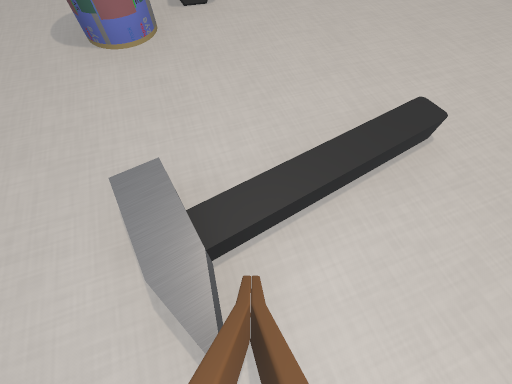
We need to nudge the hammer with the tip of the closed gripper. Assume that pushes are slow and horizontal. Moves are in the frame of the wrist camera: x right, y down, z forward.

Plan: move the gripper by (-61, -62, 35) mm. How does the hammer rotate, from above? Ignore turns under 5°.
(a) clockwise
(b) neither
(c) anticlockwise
c

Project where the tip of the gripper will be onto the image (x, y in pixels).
(156, 174)

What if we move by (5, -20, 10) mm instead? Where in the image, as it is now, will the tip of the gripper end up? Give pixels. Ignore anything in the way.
(260, 249)
